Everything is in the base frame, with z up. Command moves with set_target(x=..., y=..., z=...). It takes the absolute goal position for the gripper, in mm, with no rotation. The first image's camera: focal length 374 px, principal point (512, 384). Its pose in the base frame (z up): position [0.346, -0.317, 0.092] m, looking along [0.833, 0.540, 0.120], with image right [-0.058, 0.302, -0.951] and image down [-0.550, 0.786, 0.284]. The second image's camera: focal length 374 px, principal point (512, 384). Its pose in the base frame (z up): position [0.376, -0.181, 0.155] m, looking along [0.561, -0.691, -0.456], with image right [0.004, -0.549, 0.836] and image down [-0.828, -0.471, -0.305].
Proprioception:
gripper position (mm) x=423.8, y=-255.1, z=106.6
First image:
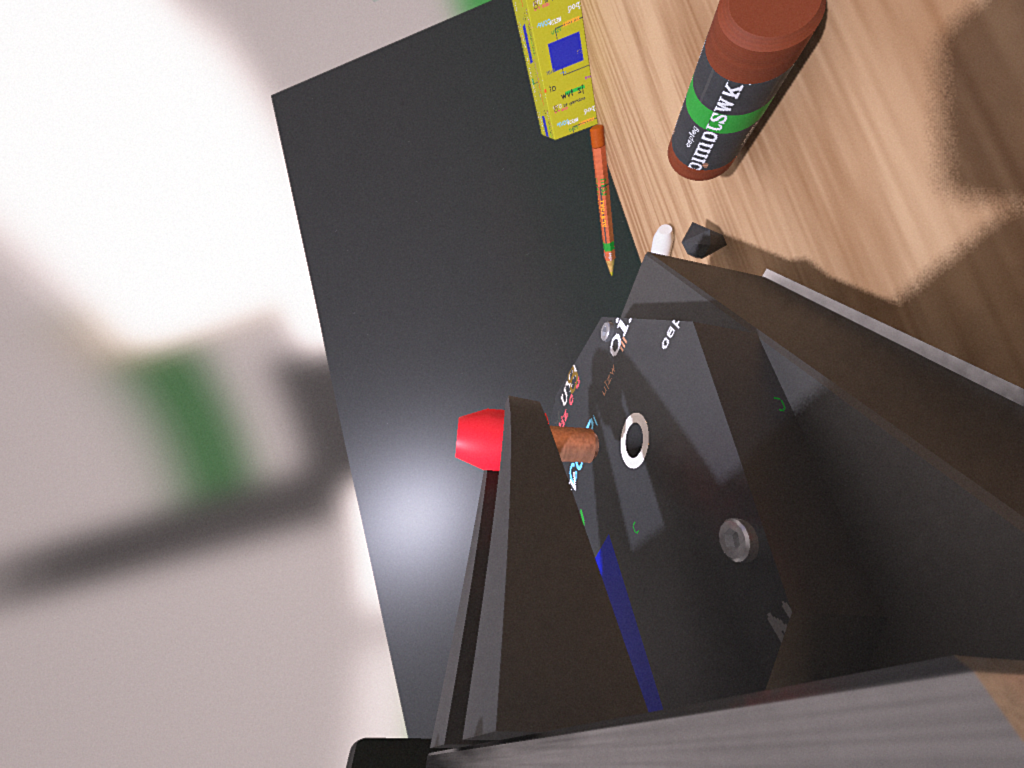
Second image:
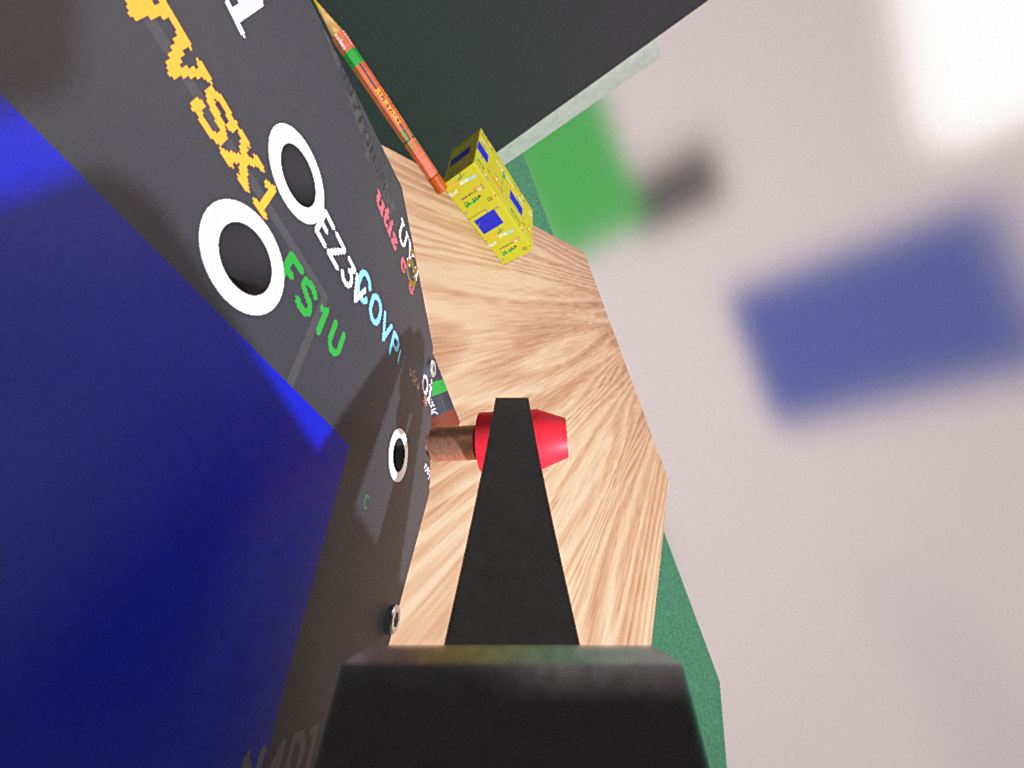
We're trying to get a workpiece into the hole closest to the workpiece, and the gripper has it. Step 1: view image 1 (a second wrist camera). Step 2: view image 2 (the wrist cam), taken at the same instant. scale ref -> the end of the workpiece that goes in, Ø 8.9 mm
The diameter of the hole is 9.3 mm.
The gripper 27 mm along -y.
set_target(x=423.8, y=-282.1, z=106.6)
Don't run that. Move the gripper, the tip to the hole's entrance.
set_target(x=423.0, y=-254.2, z=96.5)
